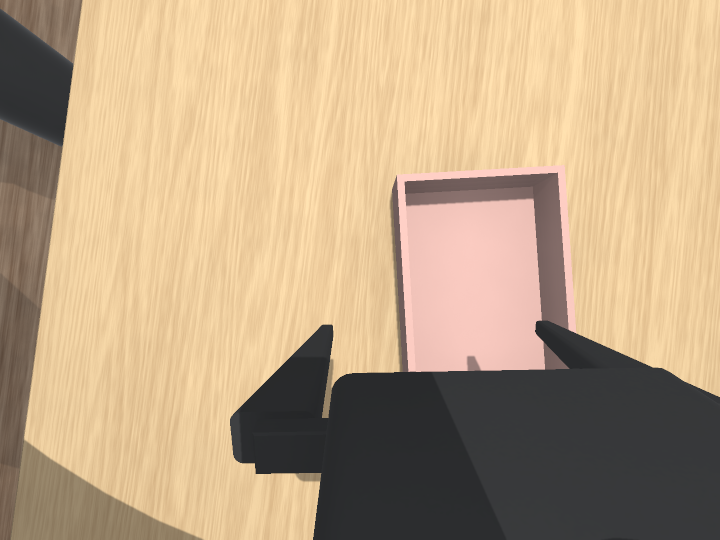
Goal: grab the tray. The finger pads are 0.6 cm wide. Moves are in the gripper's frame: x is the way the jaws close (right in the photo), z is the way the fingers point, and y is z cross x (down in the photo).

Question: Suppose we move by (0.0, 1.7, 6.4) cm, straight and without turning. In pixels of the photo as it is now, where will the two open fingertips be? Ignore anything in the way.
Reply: (341, 316) and (484, 313)

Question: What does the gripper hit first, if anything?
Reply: Nothing
